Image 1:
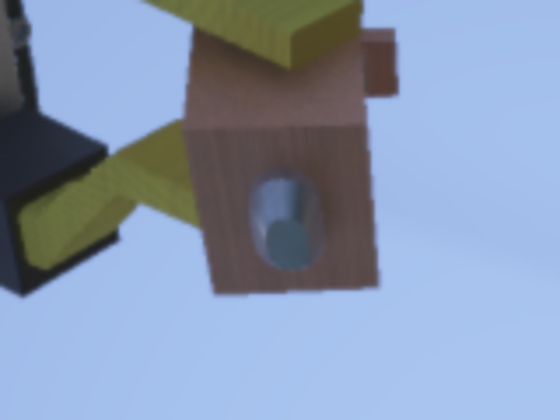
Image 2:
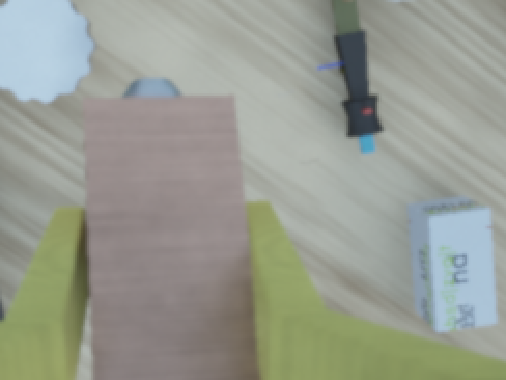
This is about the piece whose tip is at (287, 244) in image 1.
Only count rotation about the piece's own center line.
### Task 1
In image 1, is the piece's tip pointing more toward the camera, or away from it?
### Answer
Toward
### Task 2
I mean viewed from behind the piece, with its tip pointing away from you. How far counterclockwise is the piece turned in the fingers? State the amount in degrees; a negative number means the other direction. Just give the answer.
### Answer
-6
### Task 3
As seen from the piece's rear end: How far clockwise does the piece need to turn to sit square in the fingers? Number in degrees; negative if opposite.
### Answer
-6
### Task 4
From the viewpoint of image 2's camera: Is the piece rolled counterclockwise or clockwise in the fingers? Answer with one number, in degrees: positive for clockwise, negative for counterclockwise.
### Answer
6
